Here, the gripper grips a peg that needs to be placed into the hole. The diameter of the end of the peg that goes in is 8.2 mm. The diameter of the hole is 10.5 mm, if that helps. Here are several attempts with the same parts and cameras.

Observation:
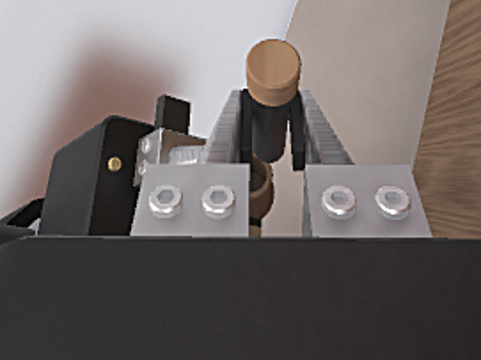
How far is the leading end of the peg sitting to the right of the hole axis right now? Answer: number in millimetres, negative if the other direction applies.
4.7
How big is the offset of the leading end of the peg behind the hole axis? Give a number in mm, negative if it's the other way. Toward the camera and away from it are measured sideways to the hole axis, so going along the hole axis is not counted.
0.8

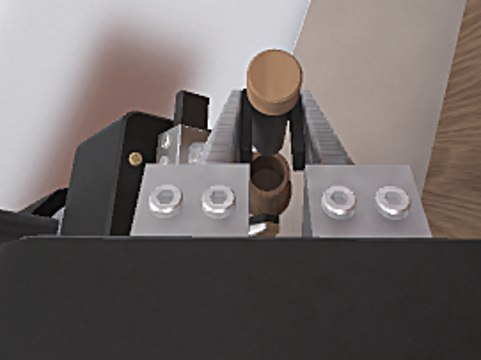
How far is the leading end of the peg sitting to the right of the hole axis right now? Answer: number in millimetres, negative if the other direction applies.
-0.2
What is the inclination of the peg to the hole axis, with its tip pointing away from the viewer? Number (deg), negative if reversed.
3
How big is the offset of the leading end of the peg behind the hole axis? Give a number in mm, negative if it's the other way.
1.8

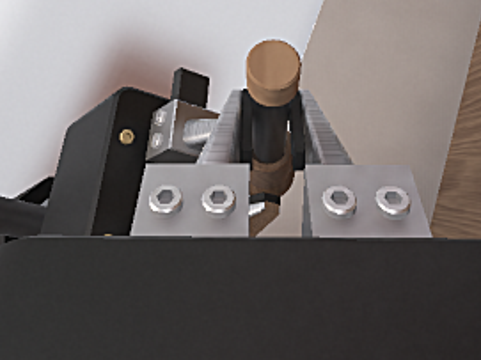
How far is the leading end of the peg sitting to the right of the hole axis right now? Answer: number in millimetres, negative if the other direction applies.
0.5
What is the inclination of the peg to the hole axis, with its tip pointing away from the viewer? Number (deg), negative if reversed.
0
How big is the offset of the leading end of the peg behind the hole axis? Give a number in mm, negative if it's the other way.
-1.3

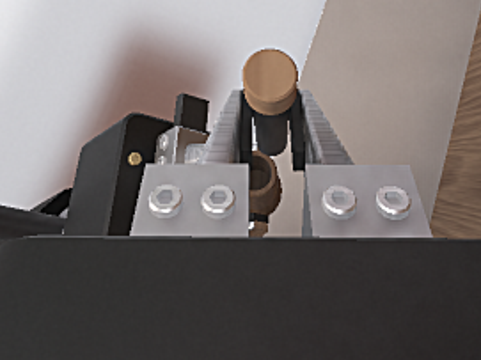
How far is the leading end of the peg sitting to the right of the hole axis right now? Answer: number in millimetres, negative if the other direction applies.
5.3
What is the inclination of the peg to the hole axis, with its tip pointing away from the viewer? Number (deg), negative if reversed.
4
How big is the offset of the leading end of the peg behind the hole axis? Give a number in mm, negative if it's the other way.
-0.4

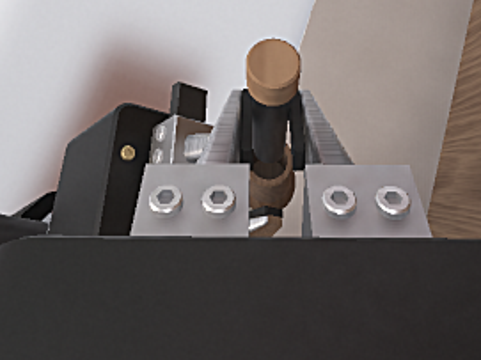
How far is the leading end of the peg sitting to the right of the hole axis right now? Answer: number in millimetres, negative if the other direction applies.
0.1
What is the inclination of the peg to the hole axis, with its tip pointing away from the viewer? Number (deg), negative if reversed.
0
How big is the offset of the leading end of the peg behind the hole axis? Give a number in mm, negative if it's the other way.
0.4

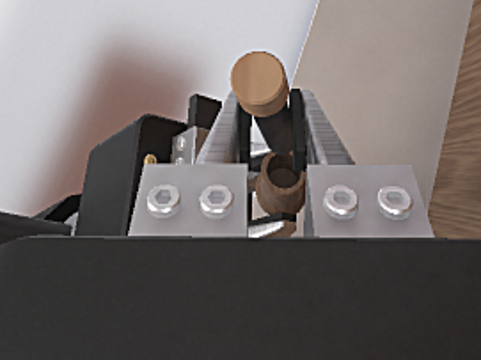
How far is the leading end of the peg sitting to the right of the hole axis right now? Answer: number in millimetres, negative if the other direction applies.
-1.6
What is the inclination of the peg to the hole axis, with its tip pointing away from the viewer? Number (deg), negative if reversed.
7

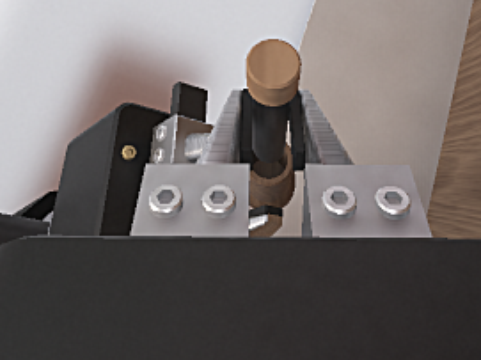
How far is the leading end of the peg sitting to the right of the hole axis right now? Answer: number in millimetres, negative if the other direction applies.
0.0
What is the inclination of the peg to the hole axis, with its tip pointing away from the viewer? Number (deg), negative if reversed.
0
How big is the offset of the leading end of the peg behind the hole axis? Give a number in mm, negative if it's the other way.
0.0

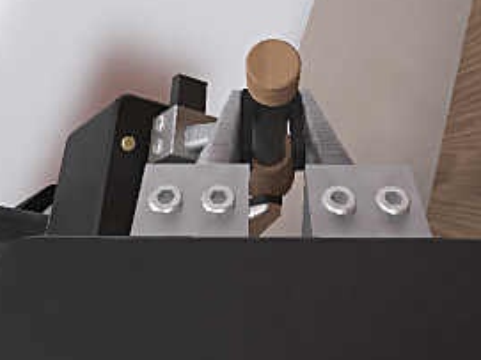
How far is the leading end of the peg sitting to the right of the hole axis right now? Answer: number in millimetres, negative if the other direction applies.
0.3
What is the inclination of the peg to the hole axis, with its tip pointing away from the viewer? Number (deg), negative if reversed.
0
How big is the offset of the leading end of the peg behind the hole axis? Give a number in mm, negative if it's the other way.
-2.5
